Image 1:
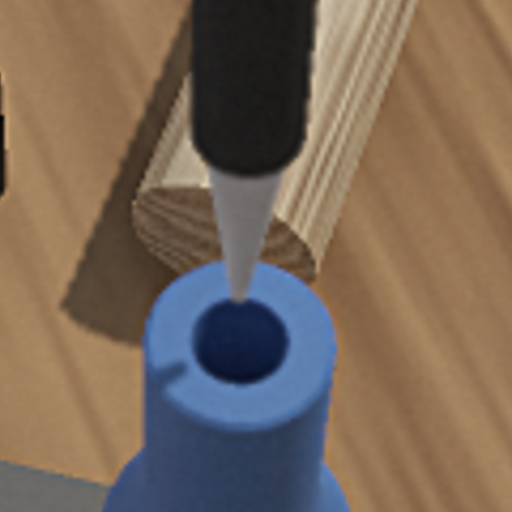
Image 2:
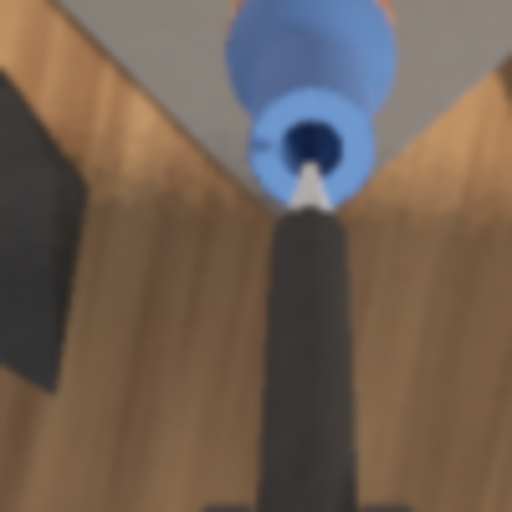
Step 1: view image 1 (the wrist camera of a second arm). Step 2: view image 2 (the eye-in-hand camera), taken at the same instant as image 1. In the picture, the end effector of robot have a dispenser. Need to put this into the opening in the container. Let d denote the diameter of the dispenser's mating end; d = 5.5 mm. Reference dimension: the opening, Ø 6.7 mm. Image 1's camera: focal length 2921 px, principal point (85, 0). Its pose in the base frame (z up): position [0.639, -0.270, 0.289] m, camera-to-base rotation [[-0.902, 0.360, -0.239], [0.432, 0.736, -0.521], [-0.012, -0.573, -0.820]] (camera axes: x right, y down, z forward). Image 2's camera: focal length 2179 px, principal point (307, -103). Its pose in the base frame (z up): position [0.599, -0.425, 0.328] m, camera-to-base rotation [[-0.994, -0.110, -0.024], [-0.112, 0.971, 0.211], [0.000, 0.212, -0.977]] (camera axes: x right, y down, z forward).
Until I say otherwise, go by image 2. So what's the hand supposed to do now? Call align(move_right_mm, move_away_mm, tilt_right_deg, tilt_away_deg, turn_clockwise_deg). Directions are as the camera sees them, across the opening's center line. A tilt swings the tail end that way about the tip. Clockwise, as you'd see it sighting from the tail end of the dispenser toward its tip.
align(0.2, 0.2, 0, 0, 0)
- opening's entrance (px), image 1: (239, 341)
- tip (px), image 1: (238, 294)
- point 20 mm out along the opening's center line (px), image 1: (250, 188)
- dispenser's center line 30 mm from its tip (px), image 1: (253, 39)
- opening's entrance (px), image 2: (311, 149)
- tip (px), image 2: (309, 168)
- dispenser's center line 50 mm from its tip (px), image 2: (308, 380)
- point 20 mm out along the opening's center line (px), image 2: (311, 218)
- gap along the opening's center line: 6.3 mm
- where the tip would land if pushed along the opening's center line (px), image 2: (309, 147)
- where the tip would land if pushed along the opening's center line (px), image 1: (235, 340)
